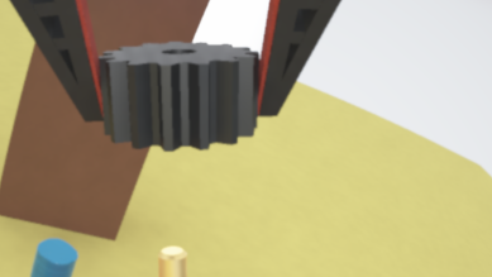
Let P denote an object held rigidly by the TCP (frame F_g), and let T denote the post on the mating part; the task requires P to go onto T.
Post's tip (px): (172, 250)
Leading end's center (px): (180, 127)
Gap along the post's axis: 31.1 mm
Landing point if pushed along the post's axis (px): (183, 253)
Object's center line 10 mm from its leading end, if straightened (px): (179, 83)
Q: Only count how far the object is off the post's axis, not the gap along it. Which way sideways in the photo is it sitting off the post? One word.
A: right
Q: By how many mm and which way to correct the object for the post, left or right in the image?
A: 2.8 mm left
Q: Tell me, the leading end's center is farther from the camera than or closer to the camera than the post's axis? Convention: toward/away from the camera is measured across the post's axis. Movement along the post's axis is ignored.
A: Closer
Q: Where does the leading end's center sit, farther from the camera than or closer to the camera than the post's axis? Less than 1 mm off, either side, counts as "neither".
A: Closer
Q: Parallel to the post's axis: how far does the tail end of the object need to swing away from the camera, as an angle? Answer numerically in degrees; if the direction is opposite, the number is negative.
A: 7
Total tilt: 7°
